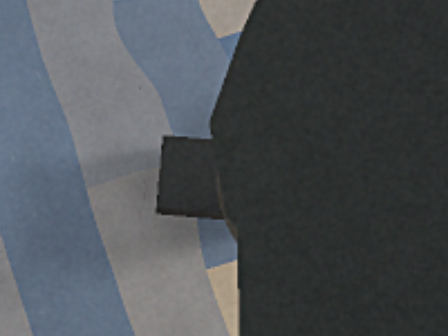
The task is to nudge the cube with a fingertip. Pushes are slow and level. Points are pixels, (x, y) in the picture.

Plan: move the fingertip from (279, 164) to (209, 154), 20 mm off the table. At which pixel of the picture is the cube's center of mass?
(194, 178)

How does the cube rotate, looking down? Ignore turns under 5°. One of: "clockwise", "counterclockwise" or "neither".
counterclockwise
